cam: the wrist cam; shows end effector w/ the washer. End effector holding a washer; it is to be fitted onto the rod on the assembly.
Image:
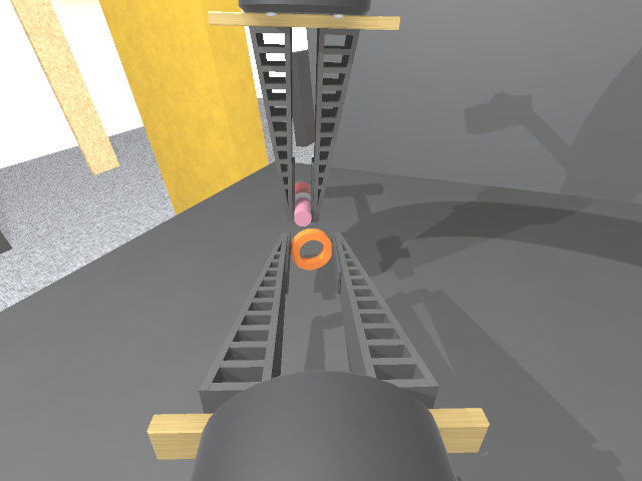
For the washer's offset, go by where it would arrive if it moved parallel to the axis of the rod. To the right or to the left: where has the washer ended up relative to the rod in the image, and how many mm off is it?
To the right, 4.4 mm

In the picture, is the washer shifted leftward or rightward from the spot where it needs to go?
It's shifted rightward.

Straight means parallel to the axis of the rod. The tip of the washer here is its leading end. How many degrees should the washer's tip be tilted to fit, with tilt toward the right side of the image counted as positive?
11°

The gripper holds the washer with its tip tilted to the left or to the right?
The tip is tilted to the left.

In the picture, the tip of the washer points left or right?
left

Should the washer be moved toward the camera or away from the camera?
toward the camera

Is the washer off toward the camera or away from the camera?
away from the camera
